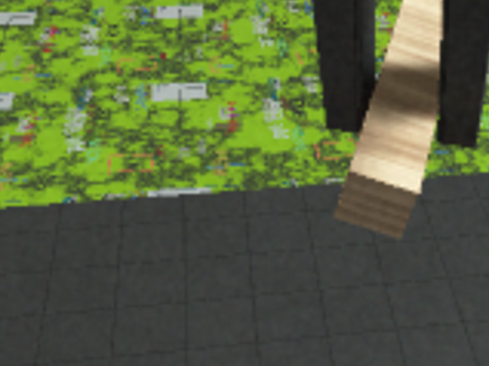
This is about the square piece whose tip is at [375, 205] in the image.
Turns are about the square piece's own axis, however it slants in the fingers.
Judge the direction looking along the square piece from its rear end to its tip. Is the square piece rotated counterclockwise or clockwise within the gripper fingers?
counterclockwise
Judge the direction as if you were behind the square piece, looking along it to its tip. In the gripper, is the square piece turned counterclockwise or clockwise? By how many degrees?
counterclockwise, 14.7°
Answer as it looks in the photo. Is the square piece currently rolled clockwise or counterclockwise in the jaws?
clockwise
